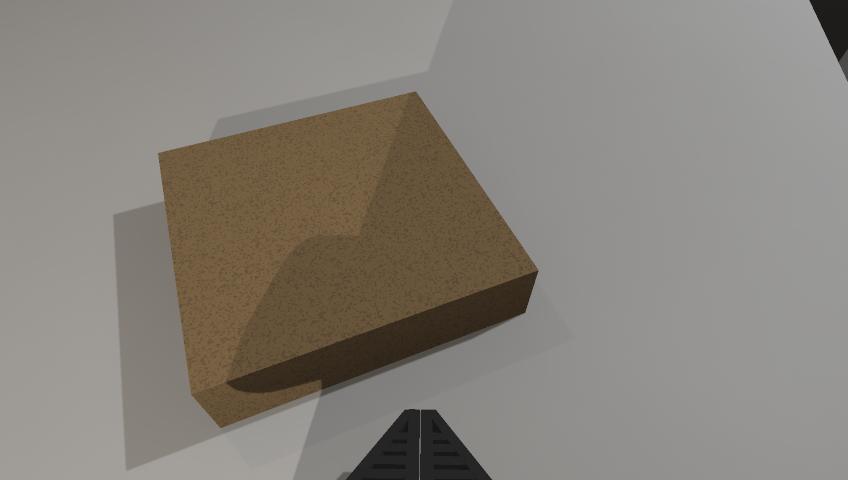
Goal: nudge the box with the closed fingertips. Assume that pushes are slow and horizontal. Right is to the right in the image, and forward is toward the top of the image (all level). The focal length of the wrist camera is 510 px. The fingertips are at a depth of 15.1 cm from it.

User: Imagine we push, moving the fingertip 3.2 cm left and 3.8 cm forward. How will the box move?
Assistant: It slides, and turns clockwise by about 10° (seen from above).

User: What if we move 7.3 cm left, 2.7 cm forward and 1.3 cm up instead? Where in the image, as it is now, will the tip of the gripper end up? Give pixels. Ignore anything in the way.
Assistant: (183, 320)

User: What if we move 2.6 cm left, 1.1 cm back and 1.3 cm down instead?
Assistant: (333, 476)

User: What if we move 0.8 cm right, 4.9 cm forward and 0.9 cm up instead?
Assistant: (444, 272)

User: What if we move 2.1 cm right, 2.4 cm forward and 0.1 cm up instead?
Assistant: (484, 350)

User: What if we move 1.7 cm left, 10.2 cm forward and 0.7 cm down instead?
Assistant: (381, 191)
